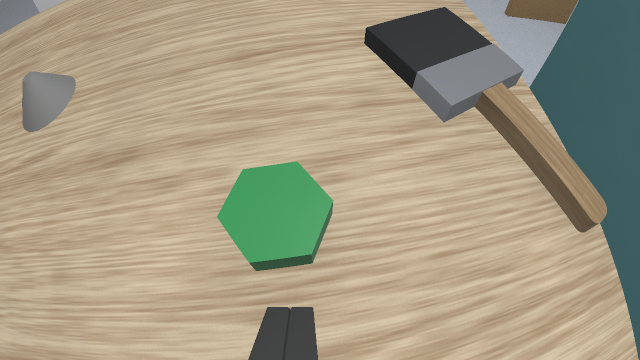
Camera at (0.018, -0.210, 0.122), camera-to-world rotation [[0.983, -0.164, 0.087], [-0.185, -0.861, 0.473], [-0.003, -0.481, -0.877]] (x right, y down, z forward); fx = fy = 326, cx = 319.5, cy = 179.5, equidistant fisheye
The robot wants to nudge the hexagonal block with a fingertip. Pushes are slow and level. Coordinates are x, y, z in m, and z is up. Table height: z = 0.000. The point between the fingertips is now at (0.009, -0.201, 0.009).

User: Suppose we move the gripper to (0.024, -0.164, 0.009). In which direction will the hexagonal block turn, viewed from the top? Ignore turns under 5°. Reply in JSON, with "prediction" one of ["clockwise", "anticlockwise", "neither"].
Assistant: {"prediction": "anticlockwise"}
